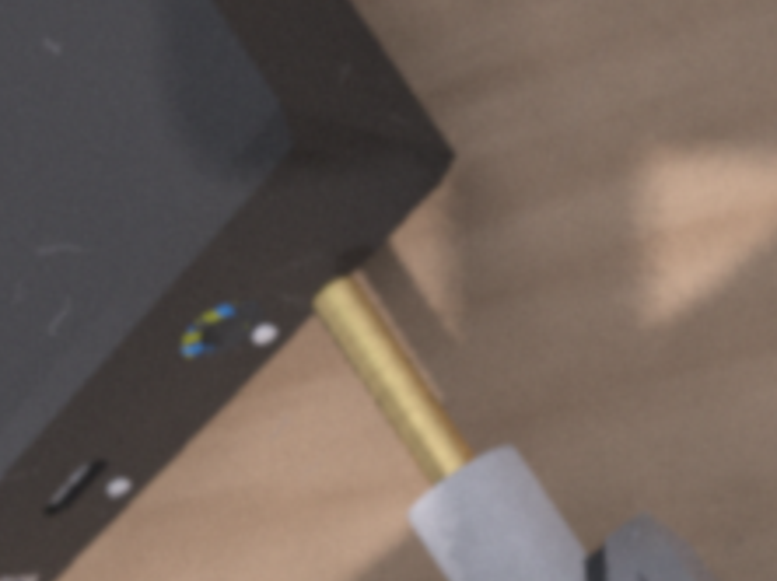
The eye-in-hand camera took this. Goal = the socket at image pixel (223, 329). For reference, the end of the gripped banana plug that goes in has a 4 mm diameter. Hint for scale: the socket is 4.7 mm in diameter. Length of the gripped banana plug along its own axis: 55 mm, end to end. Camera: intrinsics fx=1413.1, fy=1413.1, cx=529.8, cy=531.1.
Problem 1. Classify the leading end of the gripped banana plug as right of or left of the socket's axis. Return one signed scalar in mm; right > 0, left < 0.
9.0
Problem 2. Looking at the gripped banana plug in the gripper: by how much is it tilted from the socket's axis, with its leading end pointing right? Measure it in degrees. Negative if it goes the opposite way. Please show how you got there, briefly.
Leading end at [330, 287]
20 mm back along its center line: [475, 504]
If it were straight, that would be at [467, 502]
The difference has a component of 7.4 px right
At about 13.67 px/mm, that's 7.4 / 13.67 = 0.5 mm
Its tail end leans asin(0.5 / 20) = 1° that way, so its leading end points left
Answer: -1
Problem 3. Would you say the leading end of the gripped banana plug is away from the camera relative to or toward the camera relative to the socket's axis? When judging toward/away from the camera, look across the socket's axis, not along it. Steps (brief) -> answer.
Leading end at [330, 287], socket at [223, 329]
Gap along the axis ≈ 7.2 mm
Pushed straight in, it lands at [284, 215]
Its miss has a component of 67.1 px toward the camera
Scale that way ≈ 6.0 px/mm
Offset = 67.1 / 6.0 = 11.2 mm
Answer: Toward
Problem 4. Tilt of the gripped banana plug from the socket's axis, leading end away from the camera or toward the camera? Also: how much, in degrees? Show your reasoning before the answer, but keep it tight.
If it were straight, the gripped banana plug would be seen about 64° from end-on
It's seen about 70° from end-on
Its tail end leans 70 - 64 = 6° away from the camera, so its leading end points toward the camera
Answer: 6 degrees toward
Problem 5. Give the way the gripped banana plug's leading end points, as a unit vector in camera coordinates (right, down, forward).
[-0.55, -0.82, 0.13]
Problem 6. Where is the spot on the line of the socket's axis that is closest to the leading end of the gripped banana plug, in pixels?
[264, 397]
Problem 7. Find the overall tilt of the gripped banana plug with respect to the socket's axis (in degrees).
6
